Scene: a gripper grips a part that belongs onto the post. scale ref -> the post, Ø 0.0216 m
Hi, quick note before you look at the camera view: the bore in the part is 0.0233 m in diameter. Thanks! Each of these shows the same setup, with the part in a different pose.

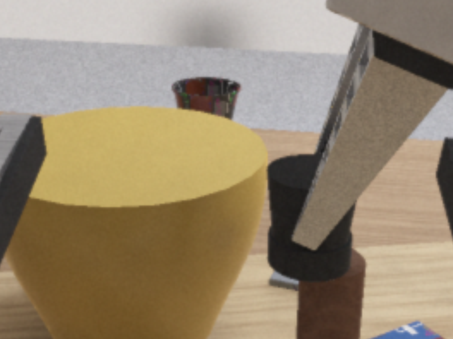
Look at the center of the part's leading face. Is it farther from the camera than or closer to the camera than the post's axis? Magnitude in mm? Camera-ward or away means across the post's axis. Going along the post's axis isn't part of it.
5.5 mm closer
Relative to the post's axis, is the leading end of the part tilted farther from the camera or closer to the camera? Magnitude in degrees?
0°
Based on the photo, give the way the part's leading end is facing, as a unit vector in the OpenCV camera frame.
[-0.01, 0.95, 0.33]

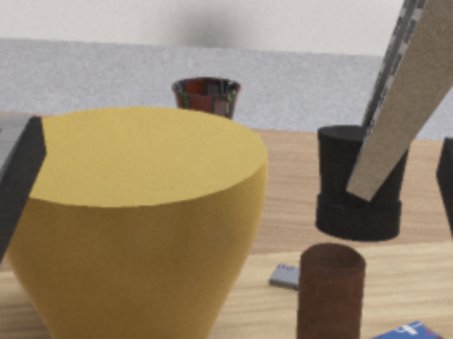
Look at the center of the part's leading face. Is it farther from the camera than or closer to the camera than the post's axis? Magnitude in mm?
0.2 mm closer
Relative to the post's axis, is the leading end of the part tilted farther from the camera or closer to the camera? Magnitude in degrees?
9° closer
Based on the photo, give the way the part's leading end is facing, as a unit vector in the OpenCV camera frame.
[-0.04, 0.98, 0.17]

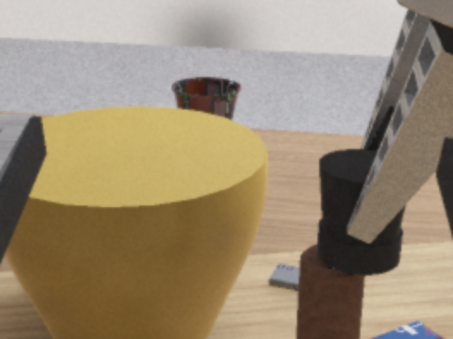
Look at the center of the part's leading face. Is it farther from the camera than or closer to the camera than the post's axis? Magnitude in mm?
0.2 mm closer
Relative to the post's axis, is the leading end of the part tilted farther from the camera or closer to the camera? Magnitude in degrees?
1° closer
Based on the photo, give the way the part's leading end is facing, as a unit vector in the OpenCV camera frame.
[-0.02, 0.95, 0.32]

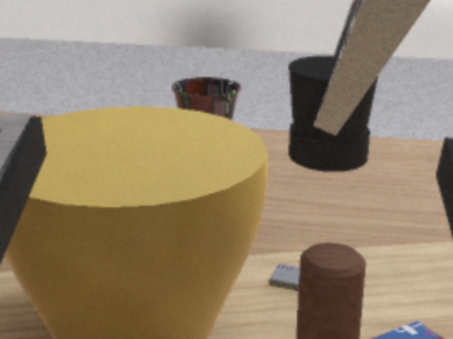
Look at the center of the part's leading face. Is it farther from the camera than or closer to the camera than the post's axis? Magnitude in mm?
17.7 mm farther
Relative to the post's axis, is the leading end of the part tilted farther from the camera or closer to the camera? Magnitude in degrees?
2° farther
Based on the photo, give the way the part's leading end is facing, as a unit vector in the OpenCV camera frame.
[-0.01, 0.94, 0.35]

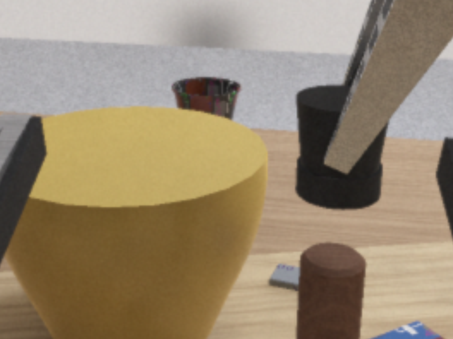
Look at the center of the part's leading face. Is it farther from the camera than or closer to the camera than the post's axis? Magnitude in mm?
0.0 mm
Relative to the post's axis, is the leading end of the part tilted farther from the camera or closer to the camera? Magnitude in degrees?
0°
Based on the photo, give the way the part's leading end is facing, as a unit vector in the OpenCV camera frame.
[-0.01, 0.95, 0.33]
